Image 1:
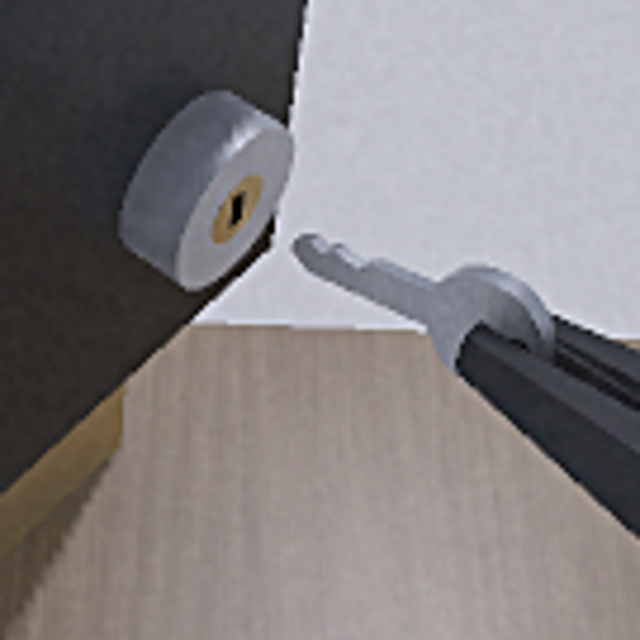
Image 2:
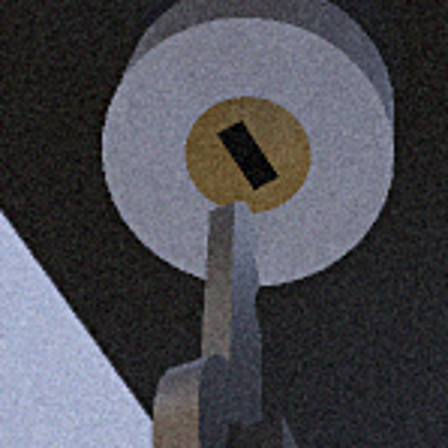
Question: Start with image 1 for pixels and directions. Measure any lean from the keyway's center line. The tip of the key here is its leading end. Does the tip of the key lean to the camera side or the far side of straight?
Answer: It leans to the far side, by 8°.

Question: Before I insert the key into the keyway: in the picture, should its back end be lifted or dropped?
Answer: Dropped

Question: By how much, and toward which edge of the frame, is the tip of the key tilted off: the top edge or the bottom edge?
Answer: 8° toward the bottom edge

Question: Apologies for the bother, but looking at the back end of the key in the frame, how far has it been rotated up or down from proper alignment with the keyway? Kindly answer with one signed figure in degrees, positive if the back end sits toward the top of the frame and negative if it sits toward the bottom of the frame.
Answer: +8°

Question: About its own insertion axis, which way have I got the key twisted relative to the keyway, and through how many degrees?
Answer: Clockwise, through 9 degrees.

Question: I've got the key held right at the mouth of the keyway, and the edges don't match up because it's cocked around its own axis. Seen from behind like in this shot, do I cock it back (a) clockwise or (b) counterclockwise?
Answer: b
